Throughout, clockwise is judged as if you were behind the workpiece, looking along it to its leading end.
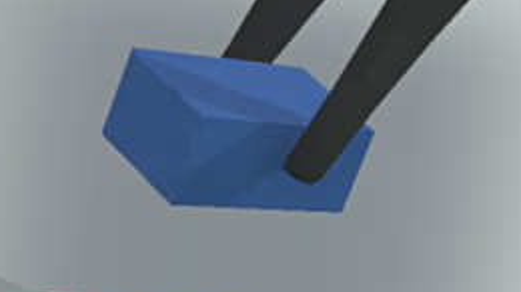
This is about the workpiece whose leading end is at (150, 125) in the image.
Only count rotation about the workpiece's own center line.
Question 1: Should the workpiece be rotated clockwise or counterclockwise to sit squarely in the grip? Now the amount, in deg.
16.2° clockwise

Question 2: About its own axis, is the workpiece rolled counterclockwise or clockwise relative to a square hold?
counterclockwise
